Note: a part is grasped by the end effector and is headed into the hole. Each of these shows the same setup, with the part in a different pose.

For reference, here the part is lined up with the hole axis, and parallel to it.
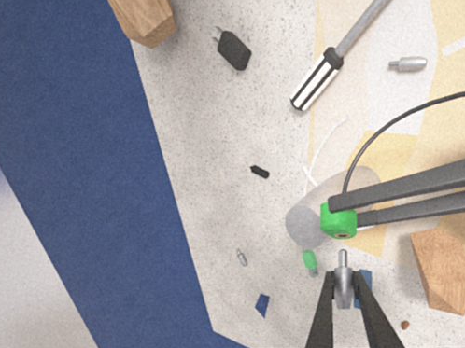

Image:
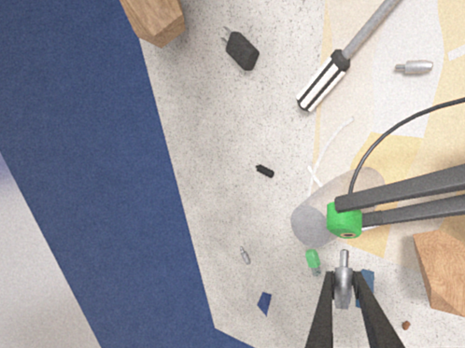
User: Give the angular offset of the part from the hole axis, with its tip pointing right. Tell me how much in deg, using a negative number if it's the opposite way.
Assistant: +2
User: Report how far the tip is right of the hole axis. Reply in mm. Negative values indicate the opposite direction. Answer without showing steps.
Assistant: -2
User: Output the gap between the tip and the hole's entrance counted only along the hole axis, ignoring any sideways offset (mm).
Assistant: 10 mm

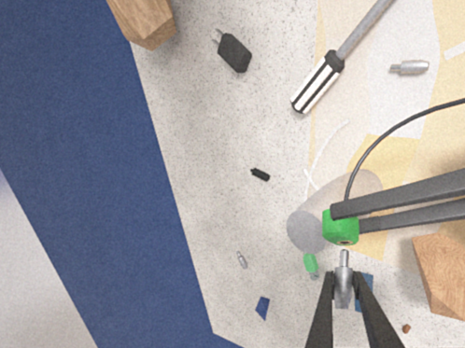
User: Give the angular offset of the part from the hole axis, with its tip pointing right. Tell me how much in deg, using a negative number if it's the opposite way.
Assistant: +4
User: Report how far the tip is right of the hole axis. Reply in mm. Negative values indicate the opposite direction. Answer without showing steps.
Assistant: 0
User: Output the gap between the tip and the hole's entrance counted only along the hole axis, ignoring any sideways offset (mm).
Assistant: 4 mm

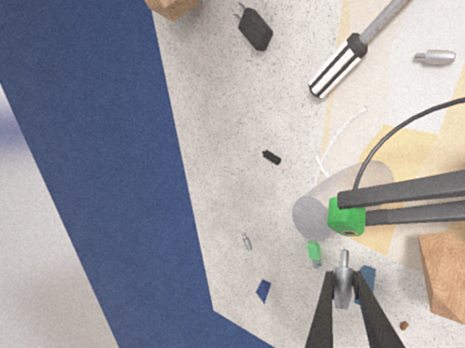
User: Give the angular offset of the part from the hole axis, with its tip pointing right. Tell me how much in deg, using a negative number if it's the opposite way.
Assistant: -2
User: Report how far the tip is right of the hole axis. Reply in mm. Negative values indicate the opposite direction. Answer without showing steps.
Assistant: -2
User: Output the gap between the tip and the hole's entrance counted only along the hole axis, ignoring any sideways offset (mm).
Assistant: 9 mm

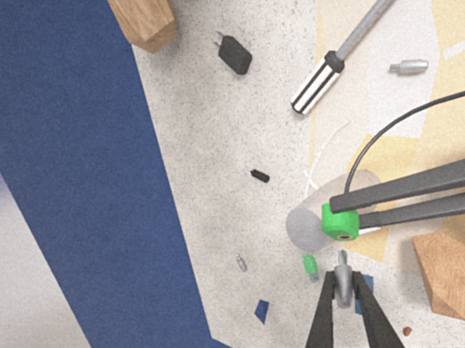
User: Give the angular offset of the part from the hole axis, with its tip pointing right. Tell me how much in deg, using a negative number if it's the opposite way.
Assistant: -1
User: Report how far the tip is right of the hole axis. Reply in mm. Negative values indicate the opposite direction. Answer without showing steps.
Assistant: -2
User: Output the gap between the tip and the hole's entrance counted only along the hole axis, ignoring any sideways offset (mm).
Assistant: 6 mm

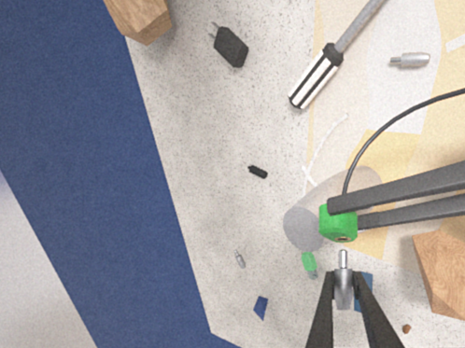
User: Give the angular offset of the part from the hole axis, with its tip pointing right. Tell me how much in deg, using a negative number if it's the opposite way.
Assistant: 0
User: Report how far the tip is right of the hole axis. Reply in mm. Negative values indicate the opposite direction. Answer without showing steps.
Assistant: 0
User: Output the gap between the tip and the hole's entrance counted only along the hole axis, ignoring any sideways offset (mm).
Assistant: 5 mm

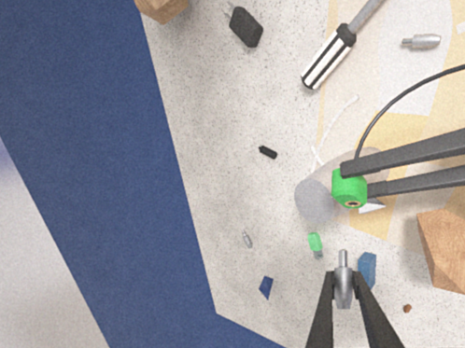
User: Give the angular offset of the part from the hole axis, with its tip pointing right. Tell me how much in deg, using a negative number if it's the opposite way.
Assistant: -2
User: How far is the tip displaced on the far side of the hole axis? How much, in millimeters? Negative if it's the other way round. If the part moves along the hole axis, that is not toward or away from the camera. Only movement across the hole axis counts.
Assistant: +3
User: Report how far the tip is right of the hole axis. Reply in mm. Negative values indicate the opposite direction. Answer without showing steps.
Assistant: -6
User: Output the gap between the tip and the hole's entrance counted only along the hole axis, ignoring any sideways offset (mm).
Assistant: 28 mm

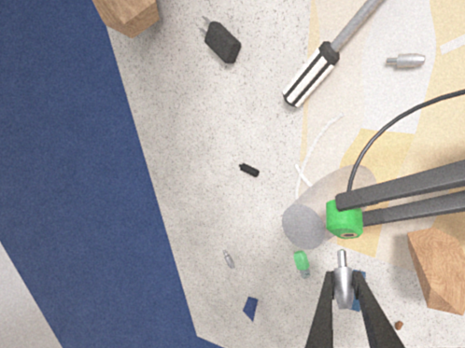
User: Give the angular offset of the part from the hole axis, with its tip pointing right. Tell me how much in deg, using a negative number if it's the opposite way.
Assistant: -2
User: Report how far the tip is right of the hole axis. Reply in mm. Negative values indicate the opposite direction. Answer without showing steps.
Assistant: -5
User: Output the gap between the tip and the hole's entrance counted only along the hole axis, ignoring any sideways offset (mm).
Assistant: 7 mm
